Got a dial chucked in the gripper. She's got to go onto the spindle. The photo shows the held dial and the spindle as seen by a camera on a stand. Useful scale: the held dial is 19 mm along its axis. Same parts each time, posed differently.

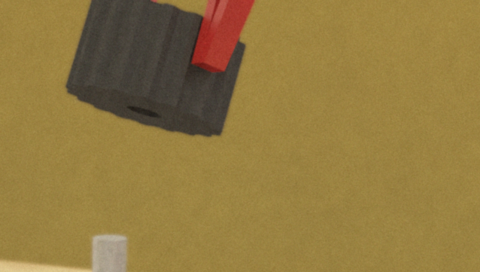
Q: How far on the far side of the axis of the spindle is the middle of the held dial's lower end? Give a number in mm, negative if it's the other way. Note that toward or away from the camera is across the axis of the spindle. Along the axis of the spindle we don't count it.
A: -8.1
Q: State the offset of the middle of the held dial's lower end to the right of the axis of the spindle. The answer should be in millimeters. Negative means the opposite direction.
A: 6.8
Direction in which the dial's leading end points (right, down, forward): [-0.25, 0.96, -0.15]

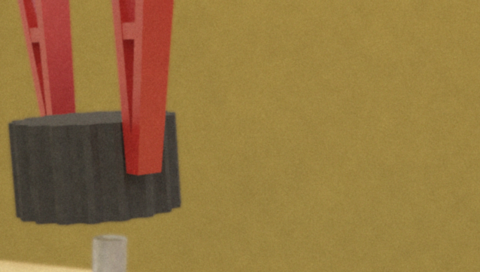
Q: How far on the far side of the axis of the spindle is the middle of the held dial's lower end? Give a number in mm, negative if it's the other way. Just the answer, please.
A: -10.8
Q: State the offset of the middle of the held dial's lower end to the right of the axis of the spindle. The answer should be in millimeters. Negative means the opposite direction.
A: -2.1
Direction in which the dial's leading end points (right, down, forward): [0.04, 0.99, 0.15]

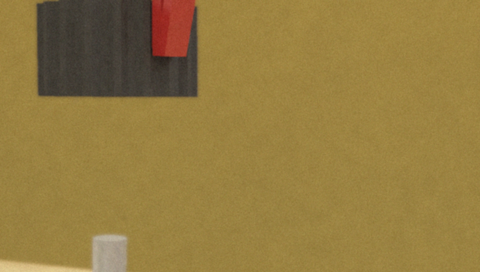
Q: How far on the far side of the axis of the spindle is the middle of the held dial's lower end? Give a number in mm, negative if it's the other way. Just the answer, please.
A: -1.4
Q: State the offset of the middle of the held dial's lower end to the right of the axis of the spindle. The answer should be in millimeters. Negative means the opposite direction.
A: 1.4
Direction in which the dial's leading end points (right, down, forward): [0.00, 1.00, 0.07]

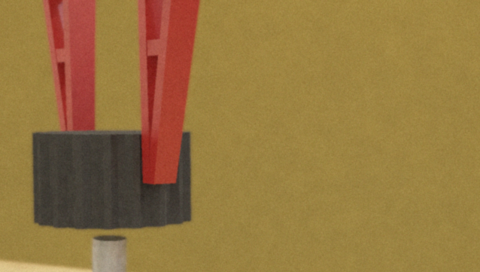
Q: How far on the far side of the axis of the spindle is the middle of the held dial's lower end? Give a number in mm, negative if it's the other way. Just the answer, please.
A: -1.1
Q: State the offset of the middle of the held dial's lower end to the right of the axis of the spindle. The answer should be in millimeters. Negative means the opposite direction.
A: 0.8
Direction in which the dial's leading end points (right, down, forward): [0.00, 1.00, 0.07]
